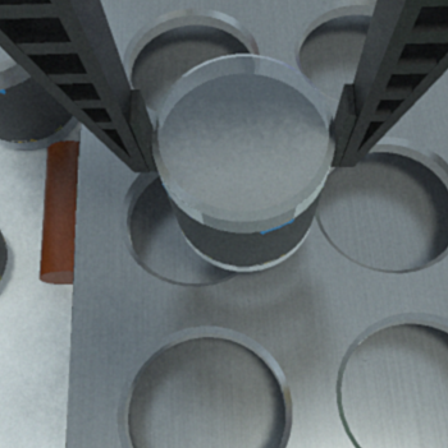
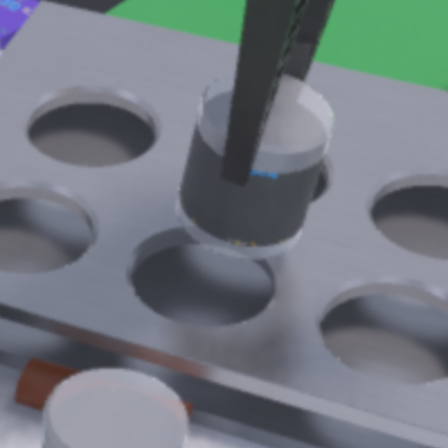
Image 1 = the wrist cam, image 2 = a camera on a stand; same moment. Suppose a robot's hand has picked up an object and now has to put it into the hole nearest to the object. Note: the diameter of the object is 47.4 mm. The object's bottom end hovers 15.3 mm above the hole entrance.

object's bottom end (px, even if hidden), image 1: [245, 207]
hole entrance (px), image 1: [197, 214]
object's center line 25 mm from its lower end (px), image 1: [244, 177]
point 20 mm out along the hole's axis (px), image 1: [191, 187]
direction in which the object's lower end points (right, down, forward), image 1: [0.01, 0.24, 0.97]
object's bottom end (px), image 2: [237, 219]
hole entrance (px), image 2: [203, 274]
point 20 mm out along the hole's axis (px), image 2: [207, 233]
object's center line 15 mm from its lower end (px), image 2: [246, 189]
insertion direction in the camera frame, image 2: [0.04, 0.78, 0.63]
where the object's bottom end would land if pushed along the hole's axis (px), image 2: [234, 250]
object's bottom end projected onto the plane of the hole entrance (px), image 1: [245, 226]

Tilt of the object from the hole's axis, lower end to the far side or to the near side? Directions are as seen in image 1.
far side

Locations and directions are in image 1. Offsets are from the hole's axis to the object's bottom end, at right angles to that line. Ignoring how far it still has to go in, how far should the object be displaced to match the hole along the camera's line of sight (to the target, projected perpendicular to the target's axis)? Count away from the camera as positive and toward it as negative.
+7.3 mm
